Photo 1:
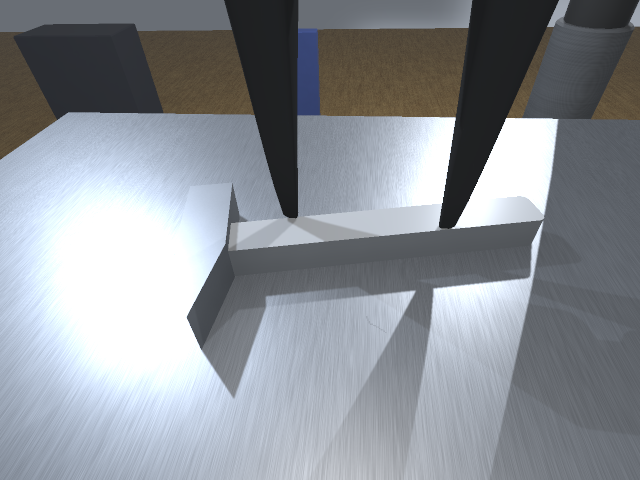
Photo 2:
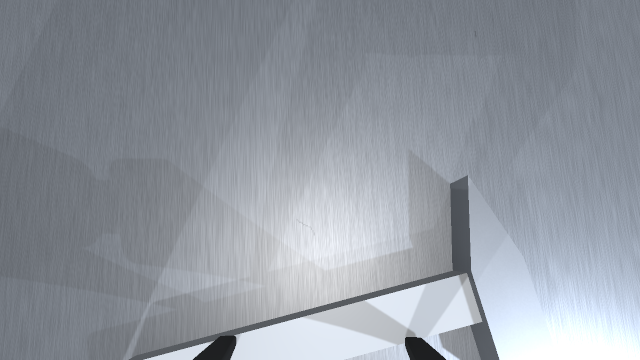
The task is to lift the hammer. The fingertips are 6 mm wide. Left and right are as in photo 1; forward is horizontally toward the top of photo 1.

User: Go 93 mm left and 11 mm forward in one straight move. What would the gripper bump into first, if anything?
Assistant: The hammer
